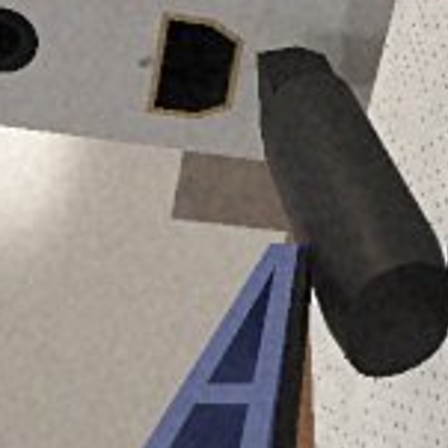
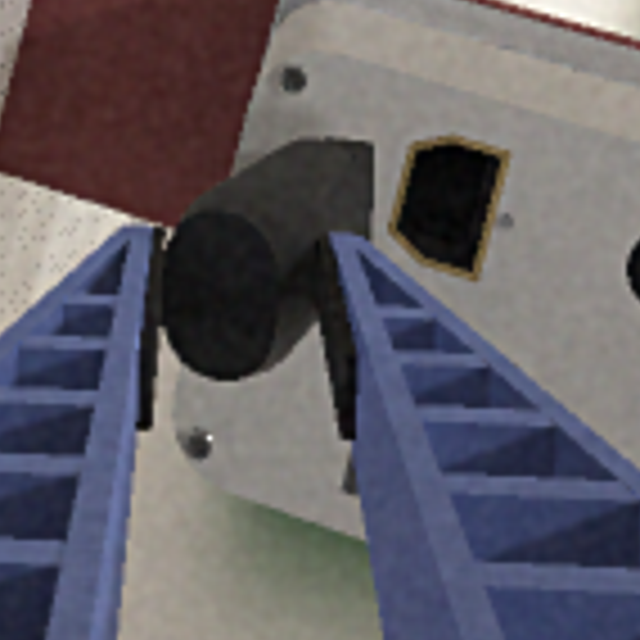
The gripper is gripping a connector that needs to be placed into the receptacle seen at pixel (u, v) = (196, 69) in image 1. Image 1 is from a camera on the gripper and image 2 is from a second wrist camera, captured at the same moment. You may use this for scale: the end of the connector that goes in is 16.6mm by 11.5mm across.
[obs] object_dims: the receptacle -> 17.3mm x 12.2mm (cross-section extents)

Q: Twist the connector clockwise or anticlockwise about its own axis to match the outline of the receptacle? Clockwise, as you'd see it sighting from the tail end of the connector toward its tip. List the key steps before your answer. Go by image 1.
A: Across its tip, its midline runs from (258, 95) to (324, 82)
Matched to the receptacle, that would run from (258, 88) to (323, 89)
So it's rolled about 13° anticlockwise
=> clockwise

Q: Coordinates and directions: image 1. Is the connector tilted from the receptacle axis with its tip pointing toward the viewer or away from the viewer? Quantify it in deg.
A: 3 degrees toward

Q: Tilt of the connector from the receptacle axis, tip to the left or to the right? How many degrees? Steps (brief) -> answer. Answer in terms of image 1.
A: Tip at (291, 88)
50 mm back along its center line: (398, 316)
If it were straight, that would be at (300, 310)
The difference has a component of 101.2 px to the right
At about 8.59 px/mm, that's 101.2 / 8.59 = 11.8 mm
Its tail end leans asin(11.8 / 50) = 14° that way, so its tip points to the left
=> 14 degrees left
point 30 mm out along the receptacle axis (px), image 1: (177, 171)
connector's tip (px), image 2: (334, 197)
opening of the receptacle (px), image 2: (446, 202)
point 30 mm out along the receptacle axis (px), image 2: (463, 277)
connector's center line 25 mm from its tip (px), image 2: (285, 238)
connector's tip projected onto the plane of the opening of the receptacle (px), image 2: (335, 184)
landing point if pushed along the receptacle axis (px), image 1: (291, 70)
